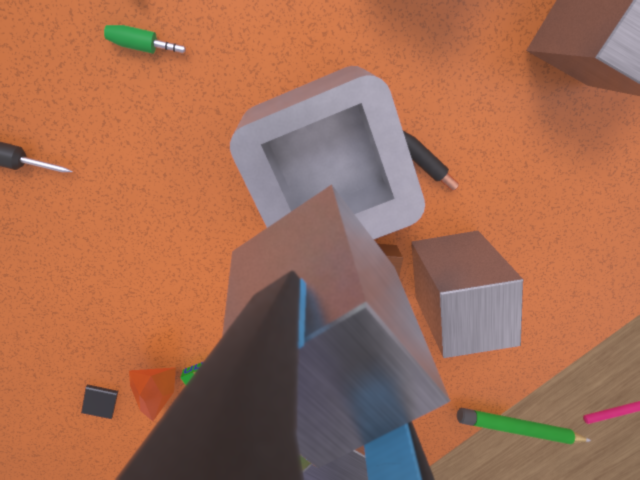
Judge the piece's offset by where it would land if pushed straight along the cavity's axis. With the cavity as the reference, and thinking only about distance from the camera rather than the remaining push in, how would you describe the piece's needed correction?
Closer to the camera

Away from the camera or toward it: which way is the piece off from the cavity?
away

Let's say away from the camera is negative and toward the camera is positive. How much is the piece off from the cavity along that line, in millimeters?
-12.1 mm

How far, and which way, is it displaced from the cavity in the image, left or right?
10.8 mm left

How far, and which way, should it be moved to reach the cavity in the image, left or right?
10.8 mm right

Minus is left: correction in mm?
10.8 mm

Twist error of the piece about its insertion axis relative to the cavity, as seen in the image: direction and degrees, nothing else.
counterclockwise 14°

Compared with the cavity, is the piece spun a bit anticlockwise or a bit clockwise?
anticlockwise

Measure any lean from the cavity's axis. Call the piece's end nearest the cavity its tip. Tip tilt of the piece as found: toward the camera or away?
As found, the tip is tilted 7° toward the camera.

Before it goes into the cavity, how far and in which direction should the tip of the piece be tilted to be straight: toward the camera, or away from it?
7° away from the camera
